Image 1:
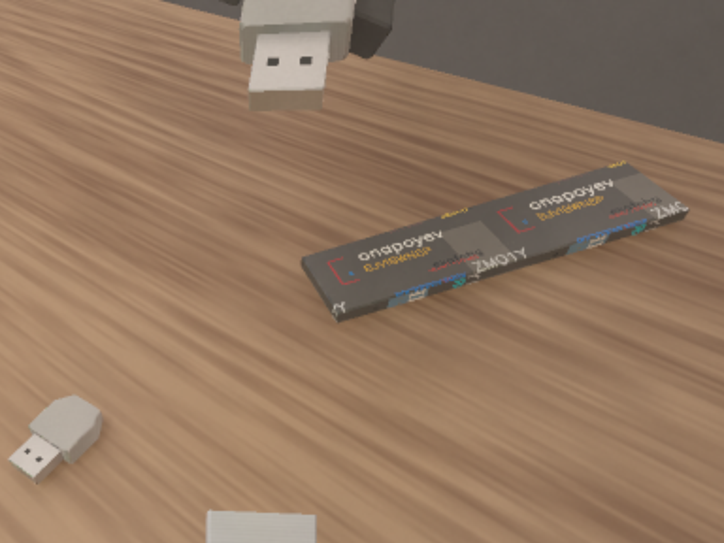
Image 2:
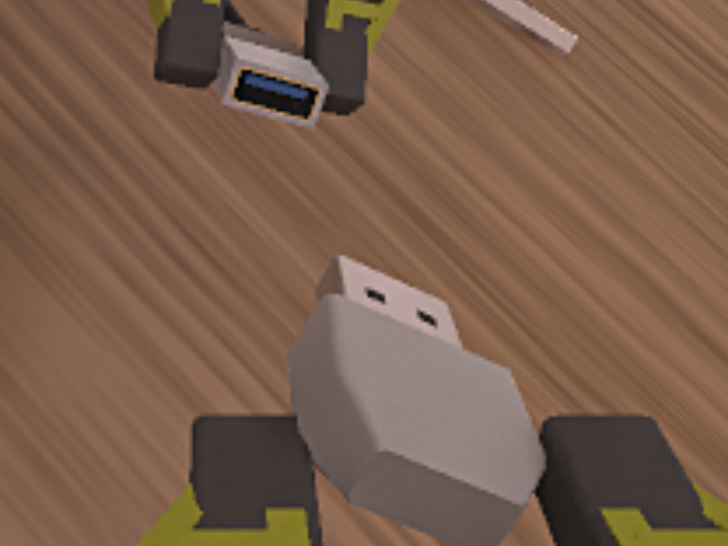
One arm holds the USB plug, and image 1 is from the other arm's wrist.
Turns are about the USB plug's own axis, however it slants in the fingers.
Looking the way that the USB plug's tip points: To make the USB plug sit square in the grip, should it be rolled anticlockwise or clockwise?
anticlockwise

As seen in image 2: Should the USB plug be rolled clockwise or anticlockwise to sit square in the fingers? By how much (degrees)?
26° anticlockwise
